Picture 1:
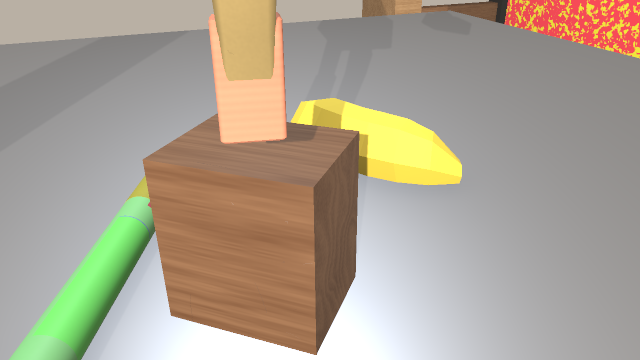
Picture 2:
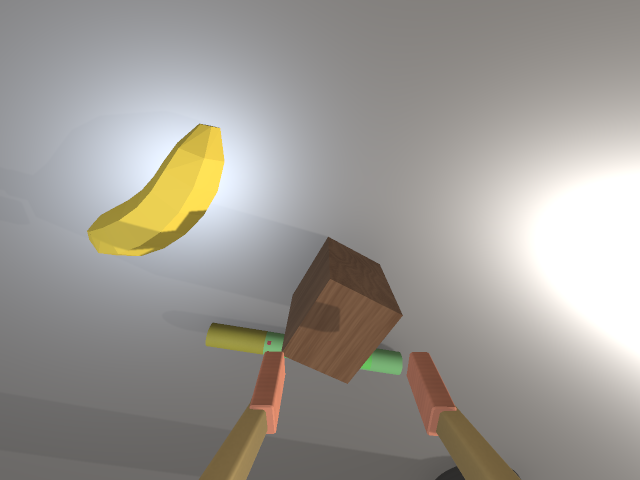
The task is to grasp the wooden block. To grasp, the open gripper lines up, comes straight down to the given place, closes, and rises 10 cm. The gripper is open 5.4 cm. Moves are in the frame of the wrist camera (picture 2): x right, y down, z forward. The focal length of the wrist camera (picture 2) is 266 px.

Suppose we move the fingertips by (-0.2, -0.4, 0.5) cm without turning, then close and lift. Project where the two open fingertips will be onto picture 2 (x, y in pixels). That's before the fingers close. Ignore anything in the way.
(281, 350) and (399, 351)

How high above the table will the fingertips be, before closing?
6.6 cm

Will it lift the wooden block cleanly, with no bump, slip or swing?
No.

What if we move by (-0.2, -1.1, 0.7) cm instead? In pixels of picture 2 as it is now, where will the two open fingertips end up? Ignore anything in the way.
(282, 333) and (398, 334)

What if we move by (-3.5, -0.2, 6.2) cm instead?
(245, 318) and (325, 318)

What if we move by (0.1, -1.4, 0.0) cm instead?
(287, 330) and (410, 331)

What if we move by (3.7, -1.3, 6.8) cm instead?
(351, 298) and (429, 299)

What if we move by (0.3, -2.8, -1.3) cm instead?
(287, 307) and (425, 308)

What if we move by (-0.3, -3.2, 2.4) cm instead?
(284, 282) and (386, 282)

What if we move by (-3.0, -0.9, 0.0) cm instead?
(216, 343) and (338, 343)
